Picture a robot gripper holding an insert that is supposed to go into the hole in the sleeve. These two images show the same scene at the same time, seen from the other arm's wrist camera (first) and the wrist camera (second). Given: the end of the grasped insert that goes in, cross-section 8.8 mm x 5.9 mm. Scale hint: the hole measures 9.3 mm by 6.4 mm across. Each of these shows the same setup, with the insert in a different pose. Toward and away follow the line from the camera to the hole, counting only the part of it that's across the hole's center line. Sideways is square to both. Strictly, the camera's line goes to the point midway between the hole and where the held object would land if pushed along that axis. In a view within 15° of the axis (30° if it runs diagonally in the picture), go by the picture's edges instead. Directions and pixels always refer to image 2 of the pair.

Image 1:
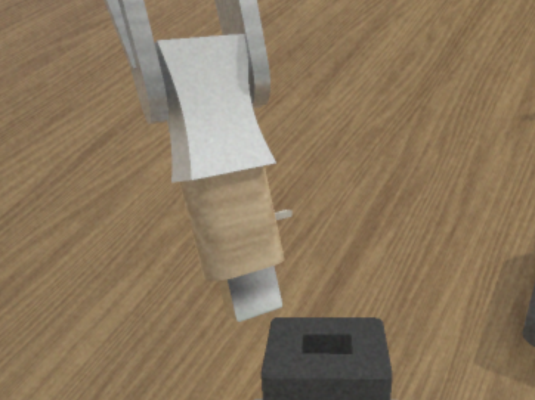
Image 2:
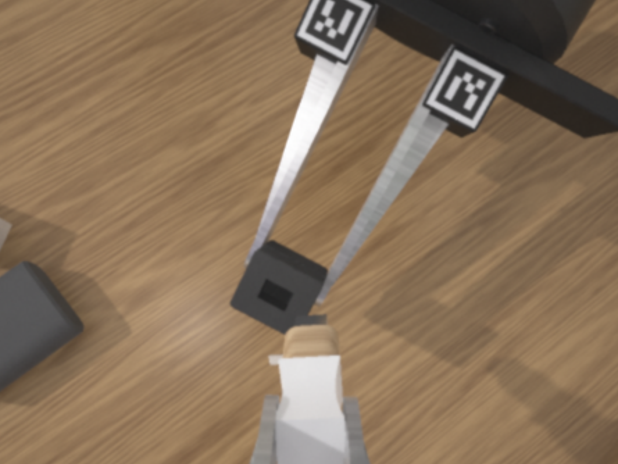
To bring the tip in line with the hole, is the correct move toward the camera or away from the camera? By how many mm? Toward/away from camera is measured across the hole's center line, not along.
0.8 mm toward
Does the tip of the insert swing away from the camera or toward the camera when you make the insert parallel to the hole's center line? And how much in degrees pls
12° away
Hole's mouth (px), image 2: (275, 295)

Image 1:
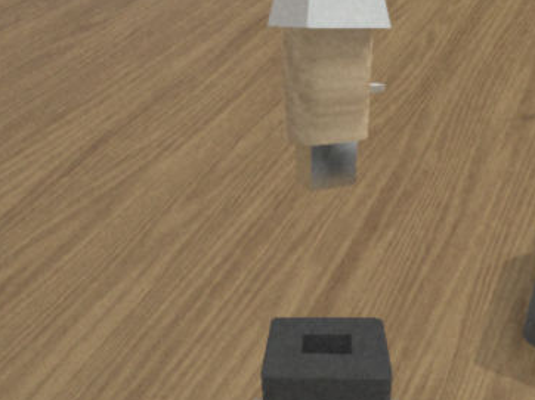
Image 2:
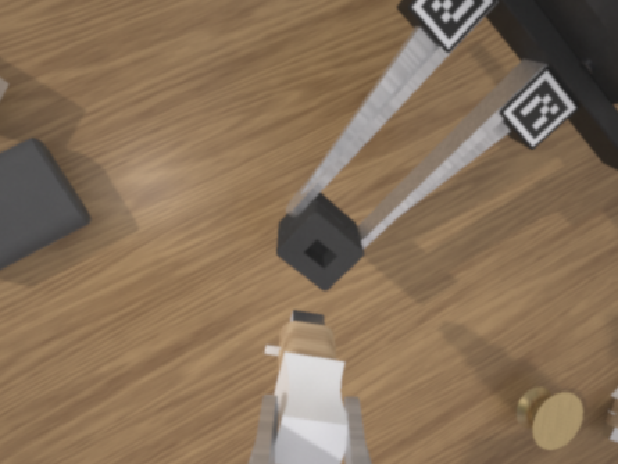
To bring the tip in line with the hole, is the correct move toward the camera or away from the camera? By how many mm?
6.2 mm toward
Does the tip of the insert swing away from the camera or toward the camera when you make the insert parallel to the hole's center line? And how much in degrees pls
1° toward
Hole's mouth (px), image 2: (320, 254)

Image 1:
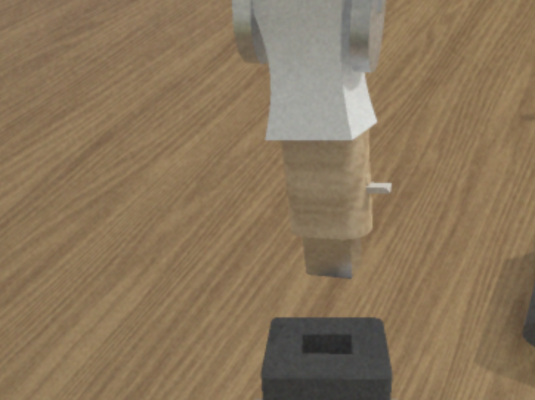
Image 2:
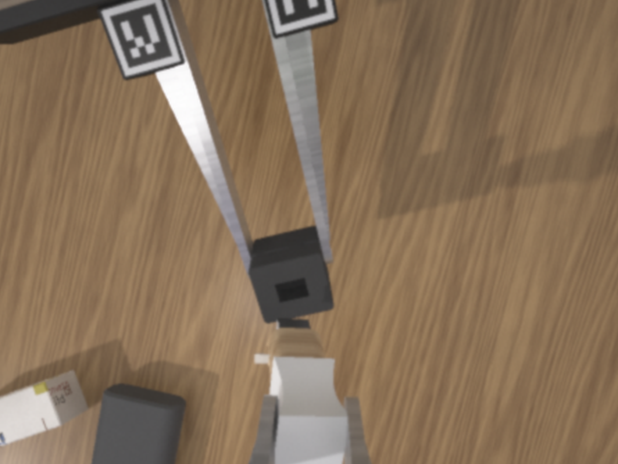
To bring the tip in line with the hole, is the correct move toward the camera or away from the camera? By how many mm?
5.0 mm toward
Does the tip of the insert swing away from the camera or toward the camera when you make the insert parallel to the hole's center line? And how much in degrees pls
1° toward
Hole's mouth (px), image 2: (292, 290)

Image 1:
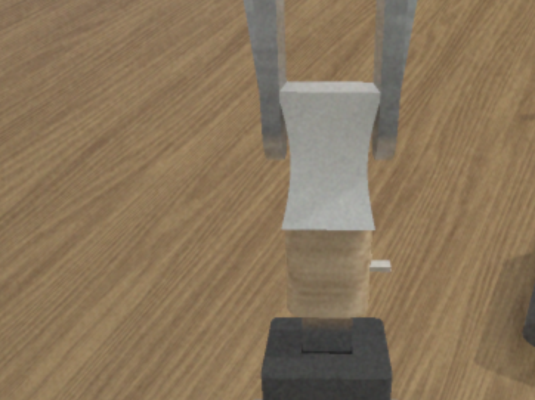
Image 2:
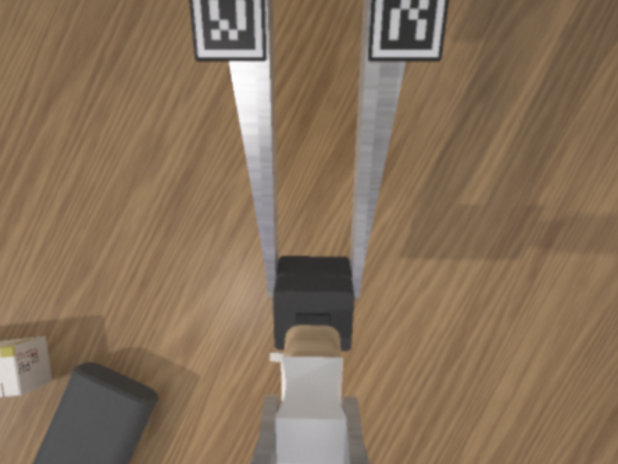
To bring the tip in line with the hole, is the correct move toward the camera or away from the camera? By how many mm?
0.1 mm toward
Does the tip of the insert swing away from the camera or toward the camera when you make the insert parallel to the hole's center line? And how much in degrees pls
0°
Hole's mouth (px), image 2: (313, 322)

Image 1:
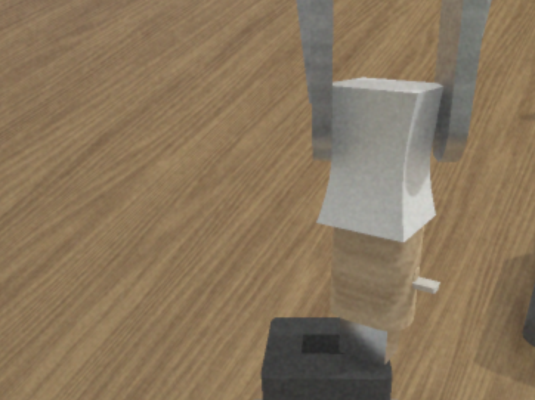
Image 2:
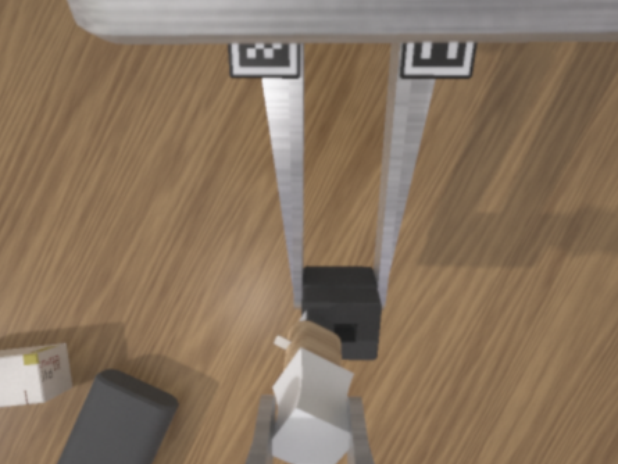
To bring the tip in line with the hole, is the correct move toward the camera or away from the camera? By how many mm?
4.1 mm away
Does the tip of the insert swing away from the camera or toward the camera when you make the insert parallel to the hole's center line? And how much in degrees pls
0°
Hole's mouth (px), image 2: (340, 333)

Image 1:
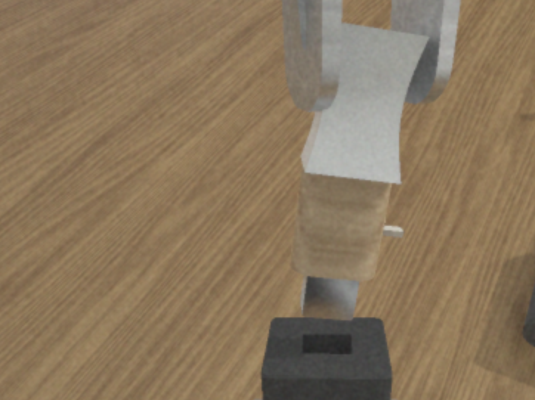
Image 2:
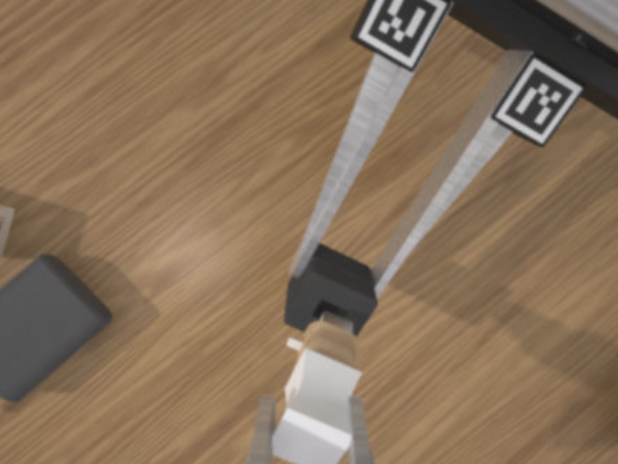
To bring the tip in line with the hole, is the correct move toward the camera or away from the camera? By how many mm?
1.5 mm away
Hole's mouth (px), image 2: (330, 313)
